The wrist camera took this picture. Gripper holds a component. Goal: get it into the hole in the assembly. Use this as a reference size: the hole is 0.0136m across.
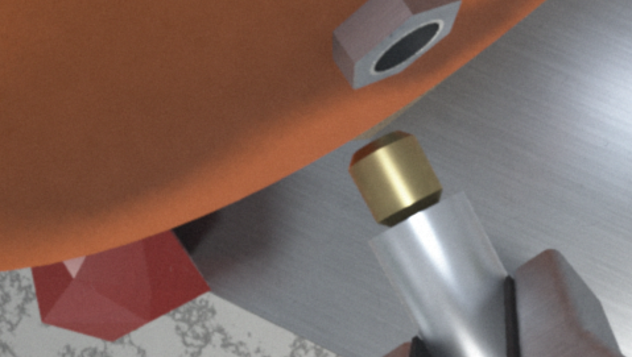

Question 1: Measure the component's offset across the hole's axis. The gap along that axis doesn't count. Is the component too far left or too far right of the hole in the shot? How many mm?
Left, 13.5 mm
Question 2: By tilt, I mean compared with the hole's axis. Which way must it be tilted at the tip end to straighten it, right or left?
left
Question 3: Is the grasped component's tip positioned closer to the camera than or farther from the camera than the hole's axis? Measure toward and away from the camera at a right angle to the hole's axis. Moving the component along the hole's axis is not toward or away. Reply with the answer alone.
Closer
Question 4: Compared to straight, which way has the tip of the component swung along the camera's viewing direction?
Toward the camera
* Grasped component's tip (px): (376, 143)
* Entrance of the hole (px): (406, 47)
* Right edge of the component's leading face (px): (399, 130)
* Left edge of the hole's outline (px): (374, 70)
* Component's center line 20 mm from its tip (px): (432, 246)
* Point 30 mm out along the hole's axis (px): (505, 193)
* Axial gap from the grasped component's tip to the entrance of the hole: 10.5 mm
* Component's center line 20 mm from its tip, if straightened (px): (442, 239)
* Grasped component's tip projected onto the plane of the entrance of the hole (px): (340, 91)
